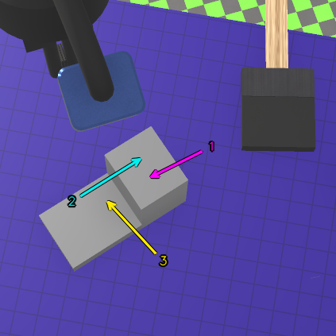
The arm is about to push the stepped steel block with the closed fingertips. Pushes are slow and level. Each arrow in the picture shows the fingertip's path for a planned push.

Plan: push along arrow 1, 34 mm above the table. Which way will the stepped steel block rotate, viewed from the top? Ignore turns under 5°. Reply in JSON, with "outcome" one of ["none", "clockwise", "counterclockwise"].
{"outcome": "none"}
